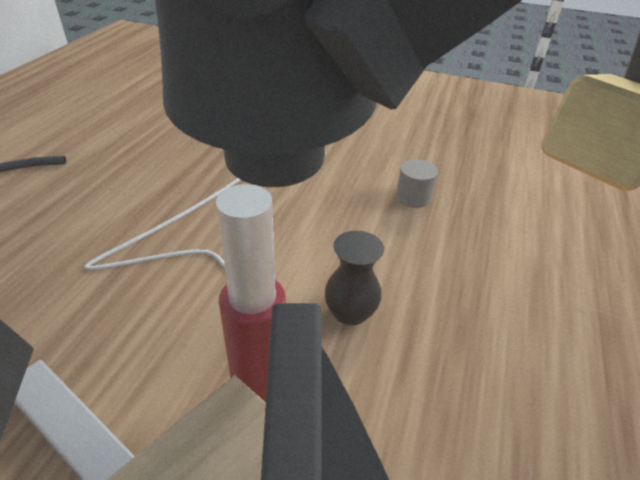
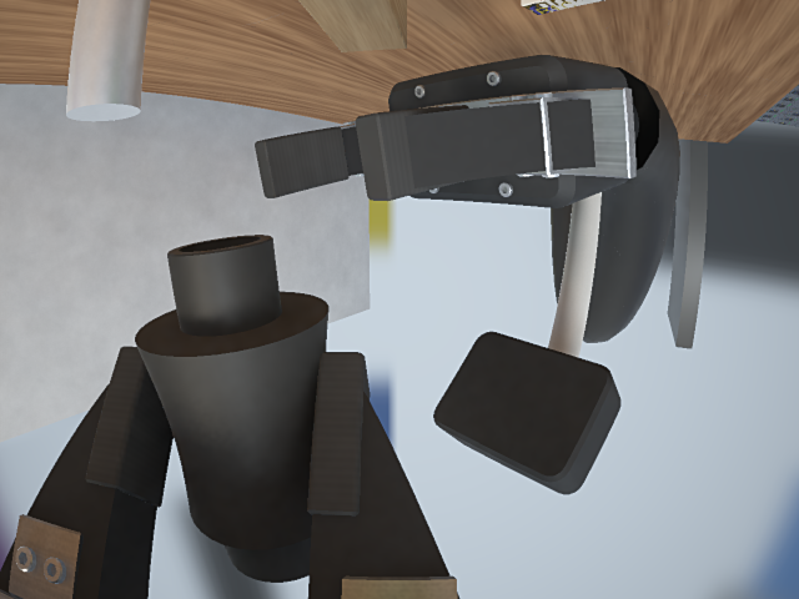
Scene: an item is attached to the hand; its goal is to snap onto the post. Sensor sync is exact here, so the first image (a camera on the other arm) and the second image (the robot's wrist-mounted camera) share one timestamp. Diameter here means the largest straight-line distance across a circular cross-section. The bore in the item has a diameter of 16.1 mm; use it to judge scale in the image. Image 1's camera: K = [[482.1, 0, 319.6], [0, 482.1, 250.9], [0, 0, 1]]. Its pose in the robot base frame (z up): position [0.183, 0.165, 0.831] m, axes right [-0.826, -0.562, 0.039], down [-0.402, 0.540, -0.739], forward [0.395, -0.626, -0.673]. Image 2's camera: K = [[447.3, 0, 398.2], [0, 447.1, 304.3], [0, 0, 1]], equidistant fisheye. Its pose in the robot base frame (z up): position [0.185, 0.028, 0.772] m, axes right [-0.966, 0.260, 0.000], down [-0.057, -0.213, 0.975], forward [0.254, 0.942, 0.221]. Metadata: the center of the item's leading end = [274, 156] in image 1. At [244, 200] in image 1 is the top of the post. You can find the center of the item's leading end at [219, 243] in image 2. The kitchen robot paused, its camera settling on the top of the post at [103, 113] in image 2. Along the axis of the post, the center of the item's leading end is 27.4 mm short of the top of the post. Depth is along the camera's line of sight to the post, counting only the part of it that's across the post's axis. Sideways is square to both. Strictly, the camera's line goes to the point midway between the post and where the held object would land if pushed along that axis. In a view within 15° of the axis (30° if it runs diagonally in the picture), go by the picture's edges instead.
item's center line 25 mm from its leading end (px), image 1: [268, 35]
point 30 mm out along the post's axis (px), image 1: [235, 97]
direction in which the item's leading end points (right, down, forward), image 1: [-0.03, 0.68, 0.73]
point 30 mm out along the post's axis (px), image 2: [106, 265]
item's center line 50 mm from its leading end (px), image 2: [262, 465]
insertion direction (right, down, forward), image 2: [0.00, -0.98, -0.22]
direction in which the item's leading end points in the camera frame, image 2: [-0.06, -0.96, -0.28]
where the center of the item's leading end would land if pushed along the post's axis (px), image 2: [218, 101]
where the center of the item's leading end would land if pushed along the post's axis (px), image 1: [277, 253]
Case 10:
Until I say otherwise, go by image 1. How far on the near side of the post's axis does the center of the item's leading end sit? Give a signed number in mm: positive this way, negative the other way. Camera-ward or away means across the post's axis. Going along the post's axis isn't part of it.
22.6
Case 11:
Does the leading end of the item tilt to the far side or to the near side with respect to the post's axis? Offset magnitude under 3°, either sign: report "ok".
far side
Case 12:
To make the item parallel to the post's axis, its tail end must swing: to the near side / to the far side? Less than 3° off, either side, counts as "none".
far side
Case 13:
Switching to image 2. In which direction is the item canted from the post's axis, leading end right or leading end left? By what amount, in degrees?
left, 5°
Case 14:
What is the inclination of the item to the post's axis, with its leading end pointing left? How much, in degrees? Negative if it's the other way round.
5
